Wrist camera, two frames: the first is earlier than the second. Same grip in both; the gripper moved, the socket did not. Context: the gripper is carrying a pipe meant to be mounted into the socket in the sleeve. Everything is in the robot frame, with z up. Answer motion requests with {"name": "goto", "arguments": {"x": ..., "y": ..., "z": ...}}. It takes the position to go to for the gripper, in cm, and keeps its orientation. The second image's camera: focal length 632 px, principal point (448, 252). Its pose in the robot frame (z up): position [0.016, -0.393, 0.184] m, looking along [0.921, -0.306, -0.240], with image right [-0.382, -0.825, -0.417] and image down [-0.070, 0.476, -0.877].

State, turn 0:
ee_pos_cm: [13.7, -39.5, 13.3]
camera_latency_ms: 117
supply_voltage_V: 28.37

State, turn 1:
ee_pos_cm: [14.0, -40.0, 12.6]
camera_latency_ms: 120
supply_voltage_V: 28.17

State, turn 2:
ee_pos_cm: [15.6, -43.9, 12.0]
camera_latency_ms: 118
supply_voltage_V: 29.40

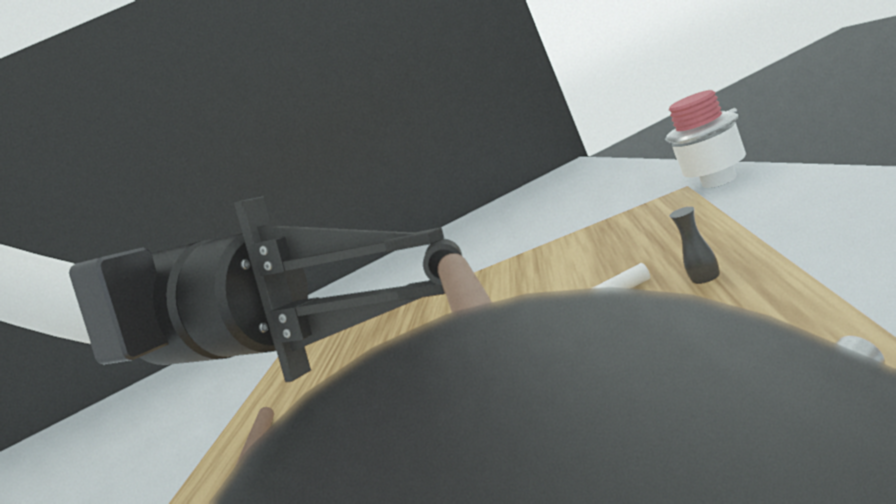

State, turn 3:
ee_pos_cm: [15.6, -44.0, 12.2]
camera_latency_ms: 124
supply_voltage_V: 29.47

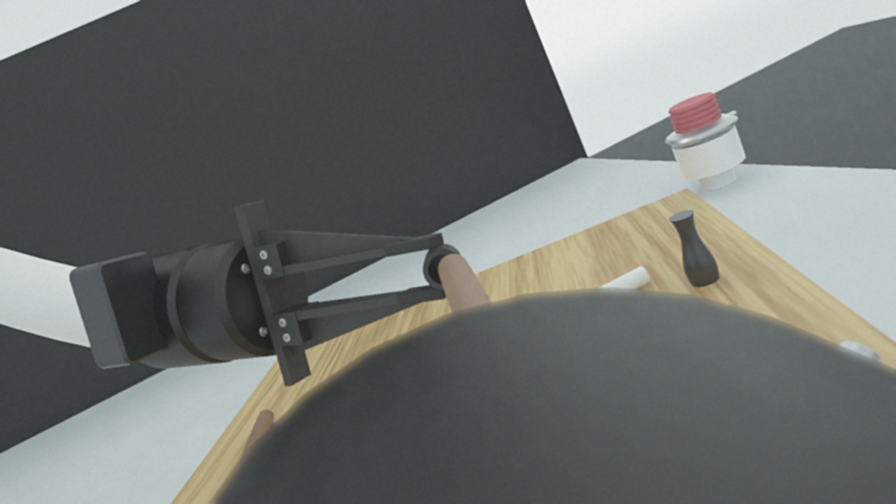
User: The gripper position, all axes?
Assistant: [15.6, -44.0, 12.2]
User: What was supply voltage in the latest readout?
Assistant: 29.47 V
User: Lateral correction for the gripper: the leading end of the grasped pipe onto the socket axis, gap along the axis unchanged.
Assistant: {"name": "goto", "arguments": {"x": 15.8, "y": -43.5, "z": 12.2}}
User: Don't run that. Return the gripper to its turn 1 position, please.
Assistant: {"name": "goto", "arguments": {"x": 14.0, "y": -40.0, "z": 12.6}}
